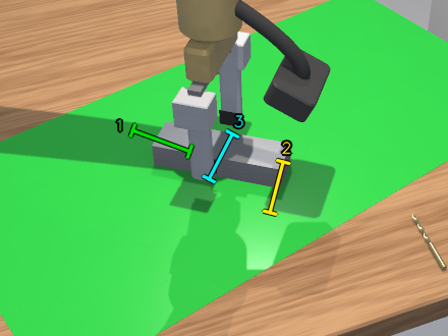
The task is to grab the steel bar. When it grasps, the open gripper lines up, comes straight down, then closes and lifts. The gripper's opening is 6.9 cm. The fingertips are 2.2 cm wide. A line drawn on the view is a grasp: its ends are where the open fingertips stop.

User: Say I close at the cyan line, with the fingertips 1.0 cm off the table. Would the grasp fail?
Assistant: No.
